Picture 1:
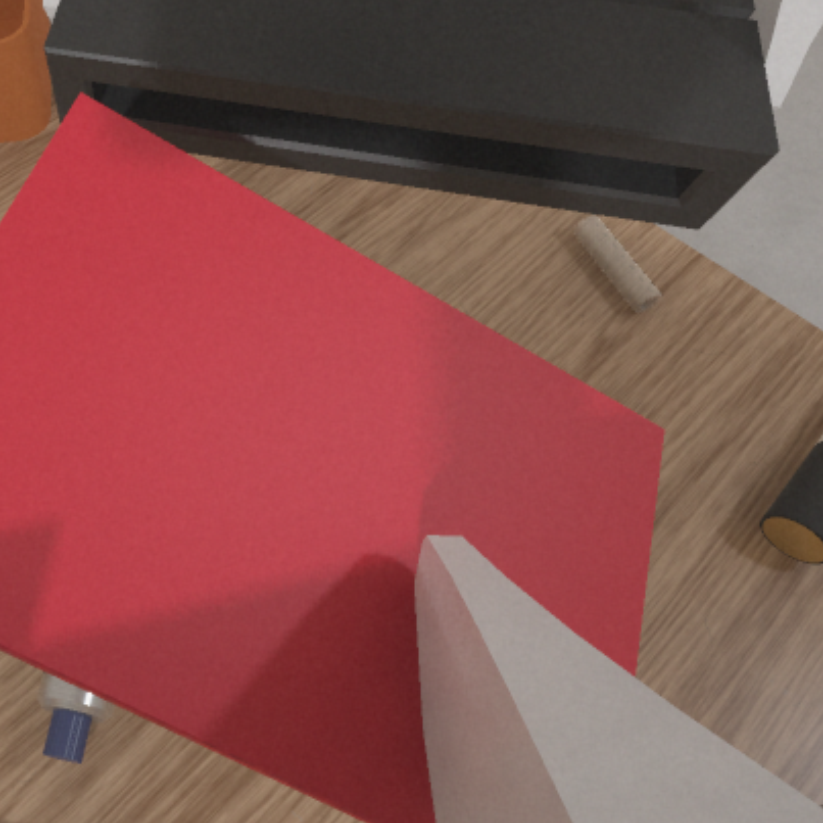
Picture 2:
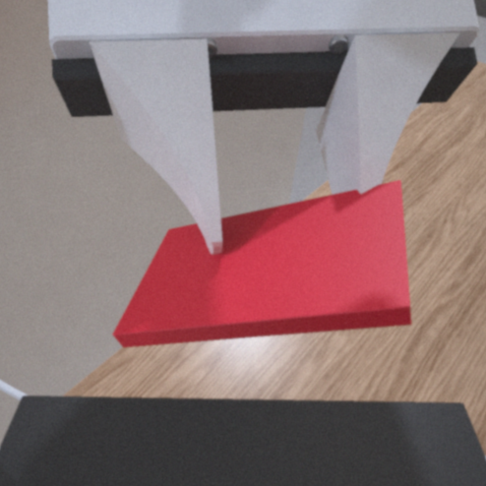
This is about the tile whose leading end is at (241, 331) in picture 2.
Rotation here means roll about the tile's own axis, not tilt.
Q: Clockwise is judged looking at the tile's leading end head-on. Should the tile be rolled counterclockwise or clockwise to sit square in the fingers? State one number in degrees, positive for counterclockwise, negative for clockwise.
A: -22

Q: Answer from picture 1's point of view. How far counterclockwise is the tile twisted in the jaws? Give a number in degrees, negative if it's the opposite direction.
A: -22
